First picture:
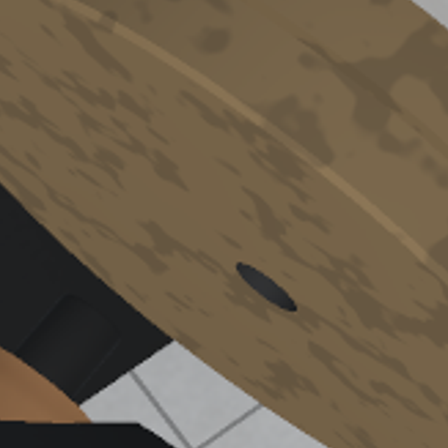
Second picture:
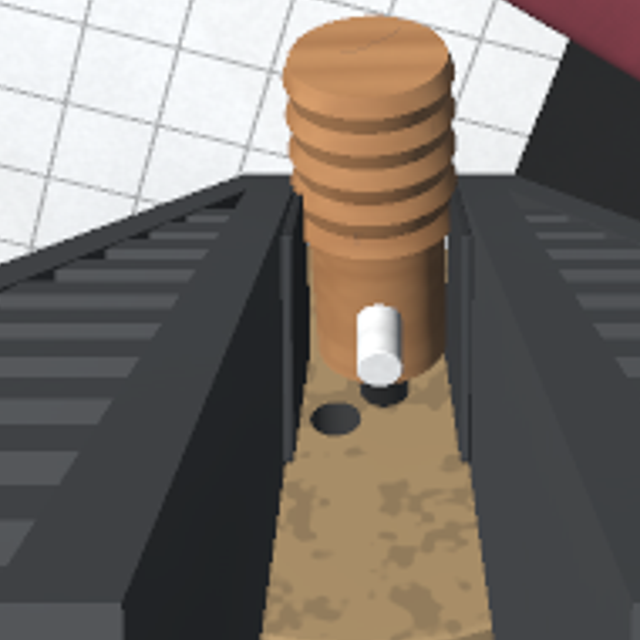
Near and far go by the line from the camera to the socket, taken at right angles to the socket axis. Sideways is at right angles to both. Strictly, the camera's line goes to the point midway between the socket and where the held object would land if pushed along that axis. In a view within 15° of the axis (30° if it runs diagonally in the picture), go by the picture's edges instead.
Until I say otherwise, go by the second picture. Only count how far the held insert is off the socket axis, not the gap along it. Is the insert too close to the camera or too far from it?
Too close
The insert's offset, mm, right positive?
4.4 mm
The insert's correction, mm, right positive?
-4.4 mm
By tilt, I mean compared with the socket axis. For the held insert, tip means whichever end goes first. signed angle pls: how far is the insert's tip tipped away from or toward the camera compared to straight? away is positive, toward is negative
+2°
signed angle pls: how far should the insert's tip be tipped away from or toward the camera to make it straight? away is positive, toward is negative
-2°
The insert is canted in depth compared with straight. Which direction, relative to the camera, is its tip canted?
Away from the camera
